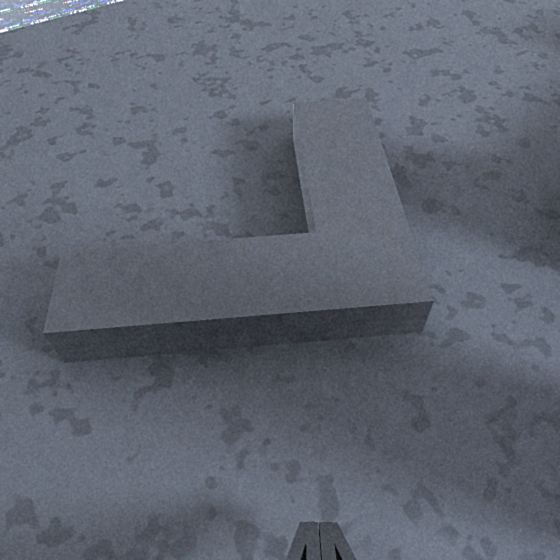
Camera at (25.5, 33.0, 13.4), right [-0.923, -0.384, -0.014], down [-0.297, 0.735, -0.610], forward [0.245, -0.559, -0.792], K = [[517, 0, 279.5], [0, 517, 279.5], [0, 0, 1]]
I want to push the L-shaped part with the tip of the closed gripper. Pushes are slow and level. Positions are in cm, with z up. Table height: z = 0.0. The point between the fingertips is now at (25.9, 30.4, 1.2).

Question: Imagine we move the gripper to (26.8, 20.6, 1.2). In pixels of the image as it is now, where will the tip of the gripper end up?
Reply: (394, 217)

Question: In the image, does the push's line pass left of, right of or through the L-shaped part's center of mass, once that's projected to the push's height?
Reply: Right of it

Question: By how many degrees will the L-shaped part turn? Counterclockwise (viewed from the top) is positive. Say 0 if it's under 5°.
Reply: 27
